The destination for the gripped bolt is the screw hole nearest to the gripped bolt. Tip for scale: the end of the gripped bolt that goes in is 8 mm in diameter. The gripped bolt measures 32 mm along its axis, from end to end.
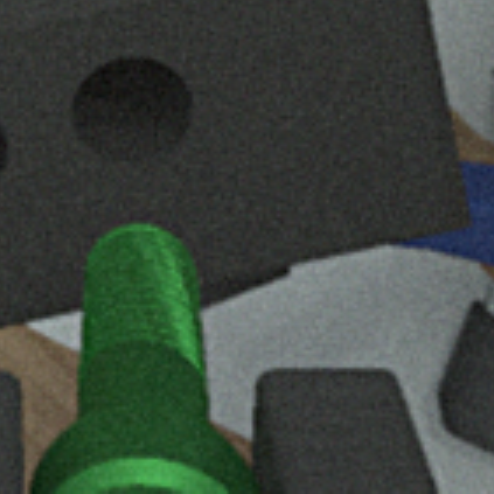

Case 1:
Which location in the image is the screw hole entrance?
(132, 110)

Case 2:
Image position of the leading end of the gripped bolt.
(140, 276)

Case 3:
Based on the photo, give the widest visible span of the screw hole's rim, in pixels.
122

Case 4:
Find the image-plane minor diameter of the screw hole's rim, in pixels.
106

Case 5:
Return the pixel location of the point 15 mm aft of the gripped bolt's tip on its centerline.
(142, 397)

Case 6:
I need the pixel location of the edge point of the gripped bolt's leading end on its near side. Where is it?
(133, 223)

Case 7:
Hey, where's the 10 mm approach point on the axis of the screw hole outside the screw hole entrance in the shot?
(146, 191)

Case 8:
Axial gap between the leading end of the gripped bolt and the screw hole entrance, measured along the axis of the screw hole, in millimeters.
12.8 mm

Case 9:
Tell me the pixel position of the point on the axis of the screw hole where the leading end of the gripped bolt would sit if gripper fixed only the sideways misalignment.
(150, 216)

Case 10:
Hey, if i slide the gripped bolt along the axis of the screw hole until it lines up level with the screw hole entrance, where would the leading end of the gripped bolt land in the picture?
(124, 166)

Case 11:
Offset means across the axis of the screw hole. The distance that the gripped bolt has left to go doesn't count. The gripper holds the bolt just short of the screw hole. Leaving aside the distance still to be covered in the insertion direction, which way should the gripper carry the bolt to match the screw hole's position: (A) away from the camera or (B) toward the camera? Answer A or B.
B

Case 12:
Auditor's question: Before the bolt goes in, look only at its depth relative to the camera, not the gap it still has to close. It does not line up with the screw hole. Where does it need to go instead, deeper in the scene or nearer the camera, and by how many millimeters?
Nearer the camera, 4.7 mm

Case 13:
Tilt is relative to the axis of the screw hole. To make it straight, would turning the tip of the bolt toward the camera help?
Yes

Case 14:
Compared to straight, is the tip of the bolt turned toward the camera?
No

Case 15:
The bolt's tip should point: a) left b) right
a

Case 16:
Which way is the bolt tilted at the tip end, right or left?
Right
